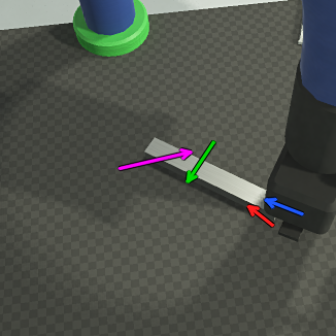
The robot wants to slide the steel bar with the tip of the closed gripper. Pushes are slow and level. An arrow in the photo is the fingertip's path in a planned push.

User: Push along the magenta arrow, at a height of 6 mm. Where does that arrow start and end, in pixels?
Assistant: From (119, 168) to (190, 152)

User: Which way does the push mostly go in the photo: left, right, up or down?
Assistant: right

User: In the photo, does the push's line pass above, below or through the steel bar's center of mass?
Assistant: Above it

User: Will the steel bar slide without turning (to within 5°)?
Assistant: No.
